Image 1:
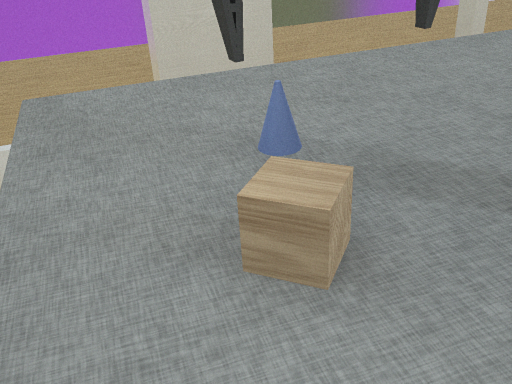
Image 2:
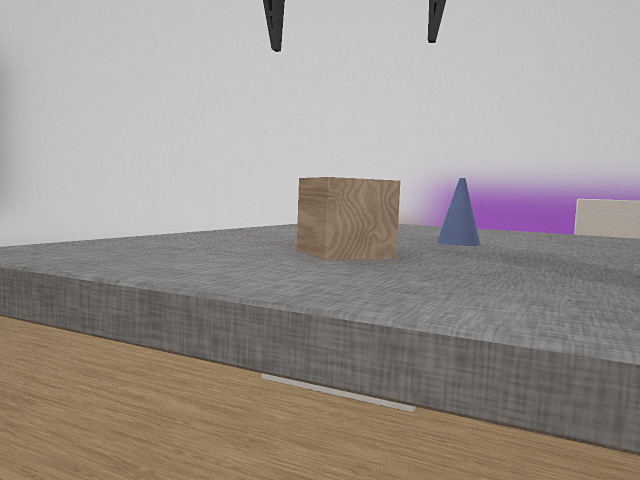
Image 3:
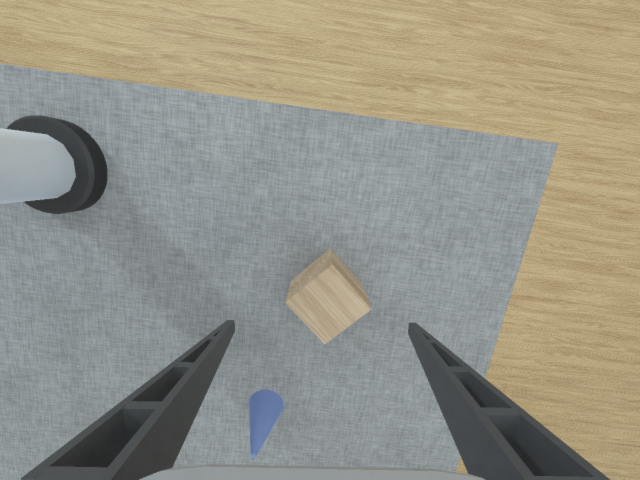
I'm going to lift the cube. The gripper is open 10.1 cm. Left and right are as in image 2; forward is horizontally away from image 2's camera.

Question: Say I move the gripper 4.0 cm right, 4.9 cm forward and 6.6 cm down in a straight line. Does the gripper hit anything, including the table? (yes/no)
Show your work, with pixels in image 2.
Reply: Path of the gripper's tip: (350, 46) to (395, 155)
Height above the table: 14.1 cm to 7.5 cm
Nothing is in the way.
Answer: no
